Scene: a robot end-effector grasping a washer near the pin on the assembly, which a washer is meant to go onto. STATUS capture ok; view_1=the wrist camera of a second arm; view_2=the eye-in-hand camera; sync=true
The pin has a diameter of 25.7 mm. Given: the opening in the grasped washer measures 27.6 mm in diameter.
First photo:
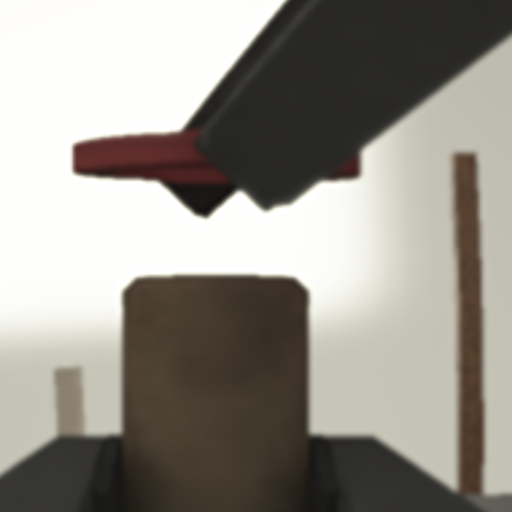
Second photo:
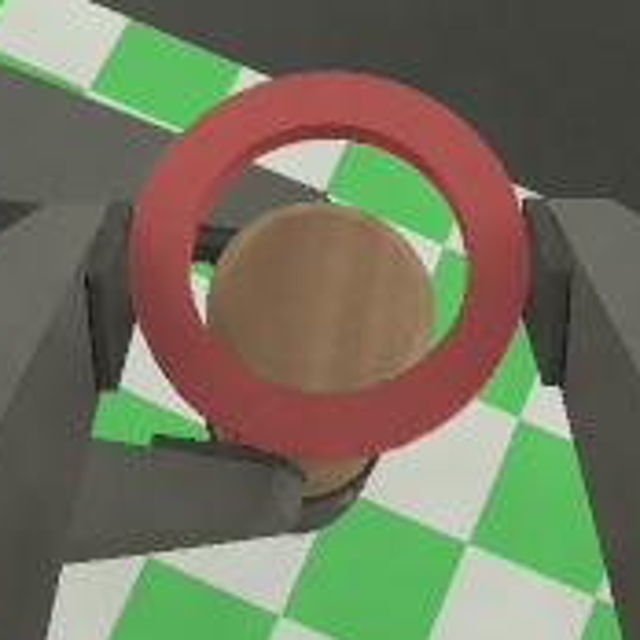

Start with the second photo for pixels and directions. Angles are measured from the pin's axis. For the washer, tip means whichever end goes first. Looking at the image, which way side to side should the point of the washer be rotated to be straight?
Left
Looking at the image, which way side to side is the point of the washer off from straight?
Right
